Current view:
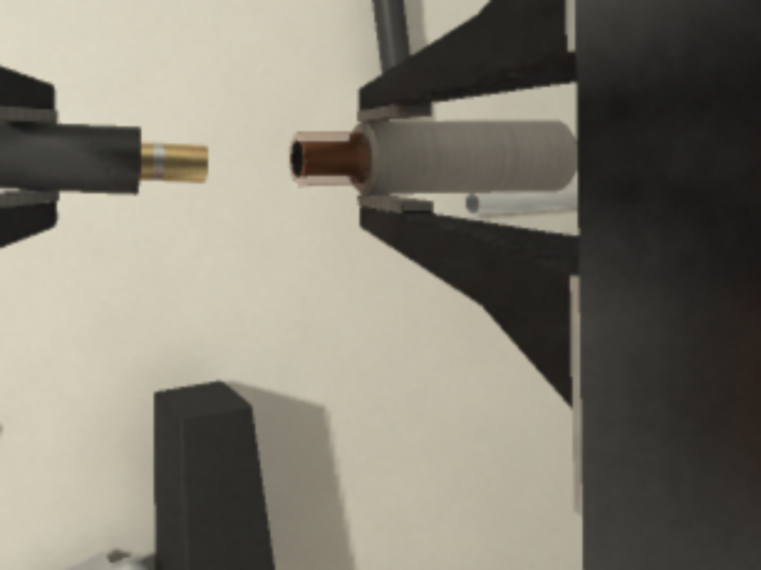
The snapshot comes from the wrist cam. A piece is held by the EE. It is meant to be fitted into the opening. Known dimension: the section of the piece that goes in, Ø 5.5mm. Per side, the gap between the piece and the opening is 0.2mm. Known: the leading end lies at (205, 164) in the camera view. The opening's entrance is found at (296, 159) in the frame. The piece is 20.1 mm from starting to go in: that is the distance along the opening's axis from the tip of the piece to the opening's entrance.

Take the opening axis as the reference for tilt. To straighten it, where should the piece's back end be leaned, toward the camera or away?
It should be leaned toward the camera.
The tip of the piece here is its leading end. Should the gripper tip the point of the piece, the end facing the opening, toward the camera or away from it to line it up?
Away from it
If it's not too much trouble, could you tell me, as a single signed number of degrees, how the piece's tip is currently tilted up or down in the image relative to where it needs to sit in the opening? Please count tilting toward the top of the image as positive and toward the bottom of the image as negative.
-3°
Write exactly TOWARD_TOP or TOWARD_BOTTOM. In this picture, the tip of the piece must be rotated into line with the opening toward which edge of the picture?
TOWARD_TOP
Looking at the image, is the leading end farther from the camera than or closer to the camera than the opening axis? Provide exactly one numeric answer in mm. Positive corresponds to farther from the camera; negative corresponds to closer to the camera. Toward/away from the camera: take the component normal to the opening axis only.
-20
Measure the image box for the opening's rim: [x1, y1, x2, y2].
[290, 141, 302, 176]
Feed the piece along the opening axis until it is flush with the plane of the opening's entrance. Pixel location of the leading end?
(344, 162)
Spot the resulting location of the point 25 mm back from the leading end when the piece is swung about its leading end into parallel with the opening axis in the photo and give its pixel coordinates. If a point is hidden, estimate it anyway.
(28, 166)
